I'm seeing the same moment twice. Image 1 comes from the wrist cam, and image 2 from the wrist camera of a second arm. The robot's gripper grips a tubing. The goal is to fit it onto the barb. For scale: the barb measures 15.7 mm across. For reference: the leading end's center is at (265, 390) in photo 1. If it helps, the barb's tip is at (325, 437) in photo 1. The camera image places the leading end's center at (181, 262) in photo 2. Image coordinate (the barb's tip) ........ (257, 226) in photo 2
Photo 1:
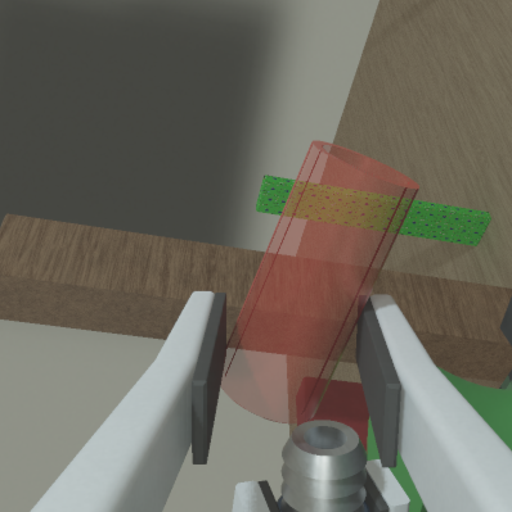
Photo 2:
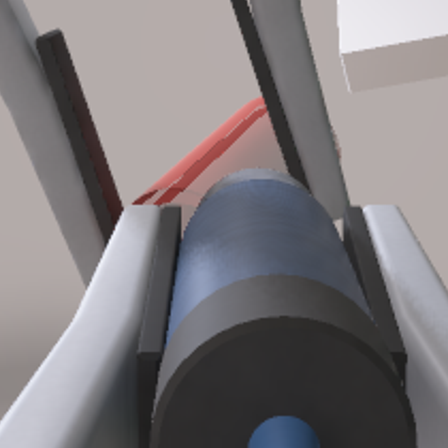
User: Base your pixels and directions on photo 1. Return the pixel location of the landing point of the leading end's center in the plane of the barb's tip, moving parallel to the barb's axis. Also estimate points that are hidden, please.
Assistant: (265, 427)
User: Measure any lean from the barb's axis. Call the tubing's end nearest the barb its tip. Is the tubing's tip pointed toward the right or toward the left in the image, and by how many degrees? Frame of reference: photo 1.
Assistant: Toward the left, 20.8°
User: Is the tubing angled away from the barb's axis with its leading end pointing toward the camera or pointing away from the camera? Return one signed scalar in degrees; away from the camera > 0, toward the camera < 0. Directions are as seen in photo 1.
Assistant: 1.3
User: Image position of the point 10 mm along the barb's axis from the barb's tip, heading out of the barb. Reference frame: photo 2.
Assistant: (254, 208)
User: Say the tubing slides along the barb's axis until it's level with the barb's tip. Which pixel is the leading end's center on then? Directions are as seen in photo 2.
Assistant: (179, 278)
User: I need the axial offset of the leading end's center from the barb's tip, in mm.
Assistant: 7.5 mm
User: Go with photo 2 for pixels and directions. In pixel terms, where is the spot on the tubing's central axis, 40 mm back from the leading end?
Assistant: (271, 163)
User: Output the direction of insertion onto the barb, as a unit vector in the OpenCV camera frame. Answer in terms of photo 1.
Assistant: [-0.02, 0.98, 0.20]
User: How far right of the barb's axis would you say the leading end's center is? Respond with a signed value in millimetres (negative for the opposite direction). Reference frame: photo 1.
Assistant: -11.1
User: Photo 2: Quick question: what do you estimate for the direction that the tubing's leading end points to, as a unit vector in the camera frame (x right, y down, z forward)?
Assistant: [-0.32, 0.22, -0.92]
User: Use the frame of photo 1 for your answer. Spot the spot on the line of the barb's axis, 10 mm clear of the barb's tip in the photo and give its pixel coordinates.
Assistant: (327, 386)
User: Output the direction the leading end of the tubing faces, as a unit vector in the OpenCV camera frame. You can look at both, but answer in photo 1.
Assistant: [-0.37, 0.90, 0.22]
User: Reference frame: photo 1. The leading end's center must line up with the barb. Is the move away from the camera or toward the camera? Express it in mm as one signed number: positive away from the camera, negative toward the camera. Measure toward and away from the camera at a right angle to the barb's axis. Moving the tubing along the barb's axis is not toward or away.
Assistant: -2.7
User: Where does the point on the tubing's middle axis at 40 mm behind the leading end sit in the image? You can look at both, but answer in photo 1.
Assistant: (352, 194)
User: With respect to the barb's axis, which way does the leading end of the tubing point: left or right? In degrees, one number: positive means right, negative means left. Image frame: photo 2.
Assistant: -19.0
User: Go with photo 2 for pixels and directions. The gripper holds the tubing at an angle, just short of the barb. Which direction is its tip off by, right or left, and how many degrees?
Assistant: Left, 19.0 degrees
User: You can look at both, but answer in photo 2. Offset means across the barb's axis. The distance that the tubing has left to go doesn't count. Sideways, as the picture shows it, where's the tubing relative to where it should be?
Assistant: Too far left
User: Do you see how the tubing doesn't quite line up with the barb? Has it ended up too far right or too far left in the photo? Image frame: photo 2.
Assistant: It's ended up too far left.
